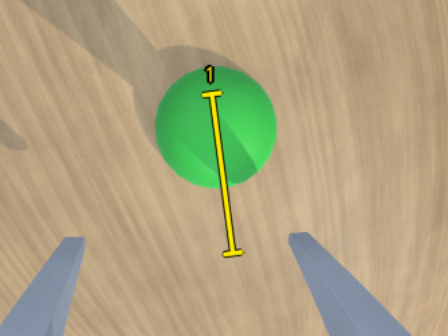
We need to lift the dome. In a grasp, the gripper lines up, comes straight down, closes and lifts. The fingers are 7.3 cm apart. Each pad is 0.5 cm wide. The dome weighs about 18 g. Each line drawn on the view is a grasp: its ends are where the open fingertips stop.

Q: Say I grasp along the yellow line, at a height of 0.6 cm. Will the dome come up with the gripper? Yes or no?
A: No
